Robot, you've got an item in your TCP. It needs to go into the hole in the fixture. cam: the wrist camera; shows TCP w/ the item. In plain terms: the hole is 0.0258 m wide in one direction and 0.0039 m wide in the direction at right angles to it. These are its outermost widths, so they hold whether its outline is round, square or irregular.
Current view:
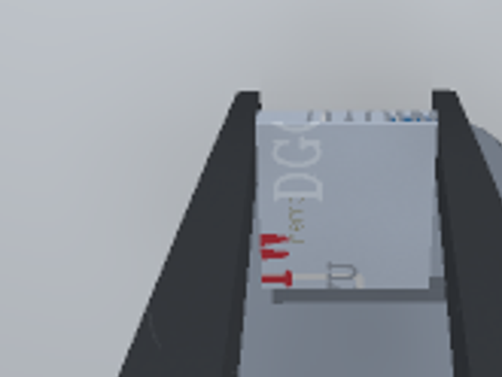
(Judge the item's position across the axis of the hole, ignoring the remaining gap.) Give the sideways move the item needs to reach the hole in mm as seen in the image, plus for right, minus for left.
+2.1 mm
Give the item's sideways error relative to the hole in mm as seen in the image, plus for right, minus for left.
-2.1 mm
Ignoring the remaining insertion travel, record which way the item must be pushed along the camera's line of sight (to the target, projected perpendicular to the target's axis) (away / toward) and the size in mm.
Away, 1.5 mm
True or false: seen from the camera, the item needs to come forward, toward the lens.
False
